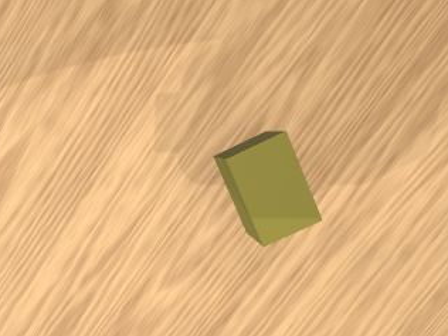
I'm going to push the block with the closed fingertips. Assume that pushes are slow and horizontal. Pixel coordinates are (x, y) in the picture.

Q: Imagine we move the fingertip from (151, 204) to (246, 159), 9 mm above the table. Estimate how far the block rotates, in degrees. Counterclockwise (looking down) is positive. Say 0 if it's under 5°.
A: -22
